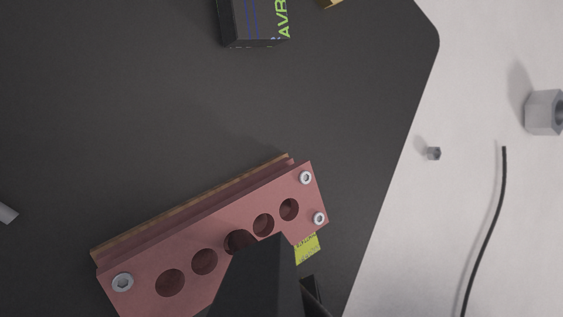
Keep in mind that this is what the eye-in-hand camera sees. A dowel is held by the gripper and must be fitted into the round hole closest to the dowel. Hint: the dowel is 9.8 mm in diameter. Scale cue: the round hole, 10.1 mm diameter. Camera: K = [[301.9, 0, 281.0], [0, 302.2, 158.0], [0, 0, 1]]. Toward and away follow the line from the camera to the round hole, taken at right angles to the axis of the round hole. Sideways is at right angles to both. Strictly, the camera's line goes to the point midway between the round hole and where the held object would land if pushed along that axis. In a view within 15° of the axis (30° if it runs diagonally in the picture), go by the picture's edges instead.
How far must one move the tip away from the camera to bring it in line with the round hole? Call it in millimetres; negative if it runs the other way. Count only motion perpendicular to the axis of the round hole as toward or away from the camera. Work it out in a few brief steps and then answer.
Tip at (239, 240), round hole at (235, 242)
Gap along the axis ≈ 0.6 mm
Pushed straight in, it lands at (238, 239)
Its miss has a component of 0.8 px further from the camera
Scale that way ≈ 2.23 px/mm
Offset = 0.8 / 2.23 = 0.4 mm
Answer: -0.4
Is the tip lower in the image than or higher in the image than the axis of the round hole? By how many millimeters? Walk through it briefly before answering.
Tip at (239, 240), round hole at (235, 242)
Gap along the axis ≈ 0.6 mm
Pushed straight in, it lands at (238, 239)
Its miss has a component of 4.0 px toward the top of the picture
Scale that way ≈ 2.69 px/mm
Offset = 4.0 / 2.69 = 1.5 mm
Answer: higher, 1.5 mm
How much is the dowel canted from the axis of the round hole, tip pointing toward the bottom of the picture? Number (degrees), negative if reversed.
-5
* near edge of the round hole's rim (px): (226, 235)
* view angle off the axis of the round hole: 30°
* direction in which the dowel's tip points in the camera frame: [-0.40, -0.08, 0.91]
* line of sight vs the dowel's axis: 25°
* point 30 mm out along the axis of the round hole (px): (274, 274)
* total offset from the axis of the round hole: 1.5 mm
